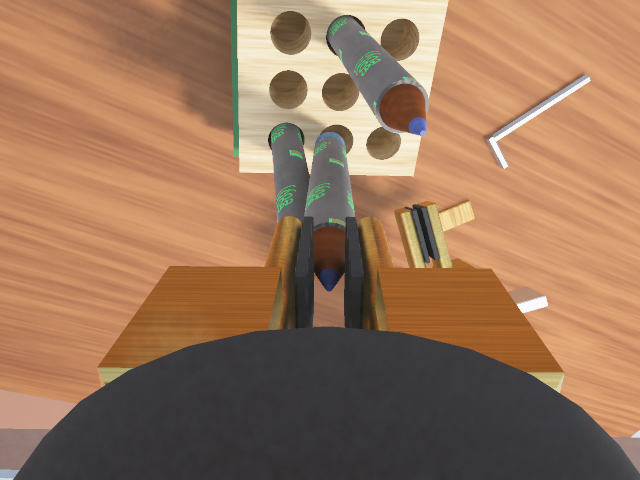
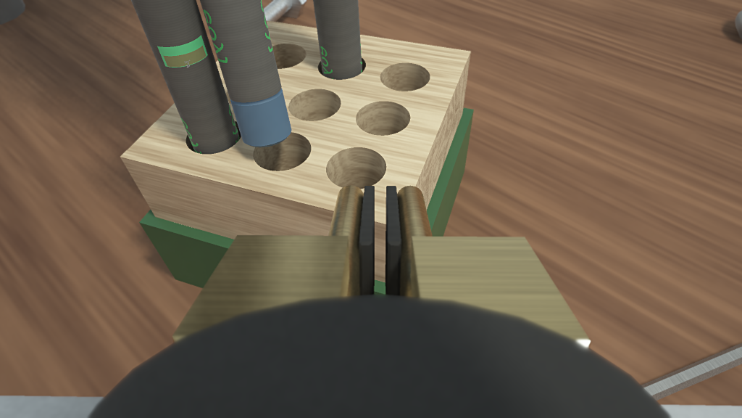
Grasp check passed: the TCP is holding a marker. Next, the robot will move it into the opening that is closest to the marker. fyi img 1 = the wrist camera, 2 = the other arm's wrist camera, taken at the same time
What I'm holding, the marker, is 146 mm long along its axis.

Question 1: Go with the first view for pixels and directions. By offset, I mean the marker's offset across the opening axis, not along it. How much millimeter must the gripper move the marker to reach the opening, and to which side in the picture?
3.5 mm to the right
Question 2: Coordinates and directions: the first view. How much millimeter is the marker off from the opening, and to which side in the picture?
3.5 mm to the left
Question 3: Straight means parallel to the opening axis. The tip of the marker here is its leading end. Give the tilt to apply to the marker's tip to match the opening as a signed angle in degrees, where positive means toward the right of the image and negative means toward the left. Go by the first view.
-4°
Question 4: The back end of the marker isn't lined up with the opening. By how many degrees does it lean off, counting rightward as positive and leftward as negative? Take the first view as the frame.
-4°
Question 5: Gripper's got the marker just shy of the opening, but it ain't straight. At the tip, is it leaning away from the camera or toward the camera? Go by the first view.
Away
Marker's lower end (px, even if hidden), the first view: [329, 146]
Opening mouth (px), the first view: [335, 141]
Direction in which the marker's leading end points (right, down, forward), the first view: [0.02, -0.38, 0.92]
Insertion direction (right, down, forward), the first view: [-0.11, -0.55, 0.83]
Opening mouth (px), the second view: [282, 150]
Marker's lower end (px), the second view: [267, 136]
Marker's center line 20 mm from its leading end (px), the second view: [250, 73]
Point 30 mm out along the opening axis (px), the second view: [262, 65]
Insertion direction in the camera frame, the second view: [0.04, 0.66, 0.75]
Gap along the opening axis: 5.2 mm
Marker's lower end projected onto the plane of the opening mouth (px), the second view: [271, 149]
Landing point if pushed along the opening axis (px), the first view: [328, 142]
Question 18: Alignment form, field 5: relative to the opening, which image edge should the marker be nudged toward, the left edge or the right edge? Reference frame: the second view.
Right edge
